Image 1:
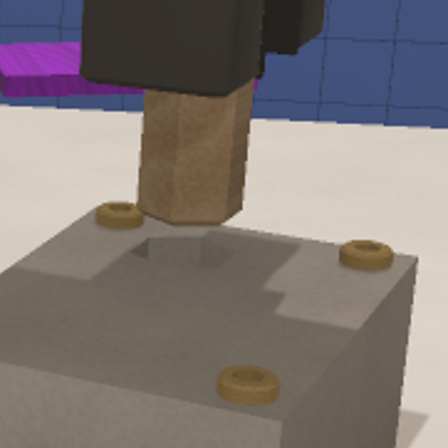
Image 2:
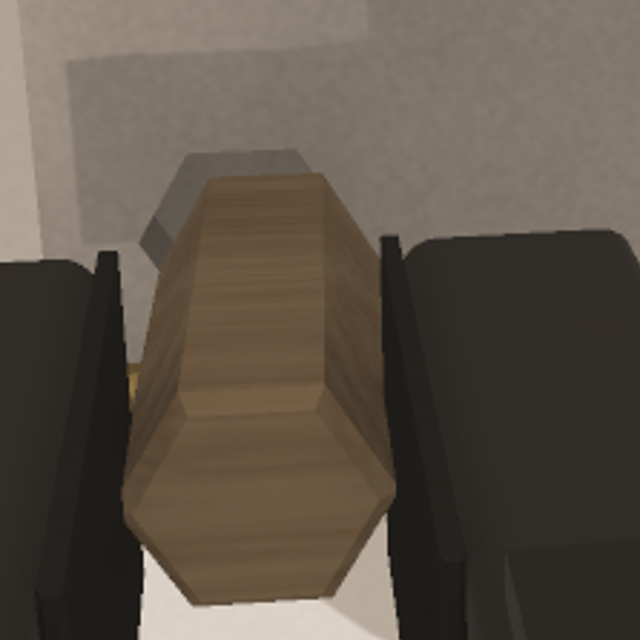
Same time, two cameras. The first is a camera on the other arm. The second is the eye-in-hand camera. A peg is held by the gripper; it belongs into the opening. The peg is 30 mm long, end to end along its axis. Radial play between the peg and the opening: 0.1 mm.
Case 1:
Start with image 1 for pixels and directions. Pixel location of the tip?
(188, 215)
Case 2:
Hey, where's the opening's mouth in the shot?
(183, 251)
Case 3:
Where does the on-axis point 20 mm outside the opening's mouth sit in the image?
(193, 106)
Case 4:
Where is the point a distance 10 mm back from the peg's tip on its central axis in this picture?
(194, 141)
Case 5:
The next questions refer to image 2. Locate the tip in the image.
(271, 257)
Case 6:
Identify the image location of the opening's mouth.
(246, 237)
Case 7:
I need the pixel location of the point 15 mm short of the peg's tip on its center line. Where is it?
(265, 365)
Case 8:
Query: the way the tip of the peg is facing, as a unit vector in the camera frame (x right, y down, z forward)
[-0.14, -0.35, 0.93]
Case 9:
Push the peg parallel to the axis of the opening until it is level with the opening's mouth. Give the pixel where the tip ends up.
(269, 223)
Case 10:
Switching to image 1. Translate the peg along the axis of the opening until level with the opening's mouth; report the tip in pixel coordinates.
(185, 256)
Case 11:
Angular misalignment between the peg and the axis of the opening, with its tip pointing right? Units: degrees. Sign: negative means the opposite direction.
-1
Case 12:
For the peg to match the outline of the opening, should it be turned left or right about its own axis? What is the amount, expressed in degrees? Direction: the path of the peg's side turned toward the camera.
0°
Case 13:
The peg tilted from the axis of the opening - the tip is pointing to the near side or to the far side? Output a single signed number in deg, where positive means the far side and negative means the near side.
-2
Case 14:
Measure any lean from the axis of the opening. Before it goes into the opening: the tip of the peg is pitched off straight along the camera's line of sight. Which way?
Toward the lens
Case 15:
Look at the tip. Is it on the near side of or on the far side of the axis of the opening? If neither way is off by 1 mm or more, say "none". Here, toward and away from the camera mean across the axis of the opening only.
near side
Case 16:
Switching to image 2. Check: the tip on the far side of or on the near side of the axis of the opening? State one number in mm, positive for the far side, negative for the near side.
-1.0
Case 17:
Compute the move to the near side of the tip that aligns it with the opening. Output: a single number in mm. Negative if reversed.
-1.0
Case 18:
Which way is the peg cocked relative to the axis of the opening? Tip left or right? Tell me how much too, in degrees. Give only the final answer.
2° right
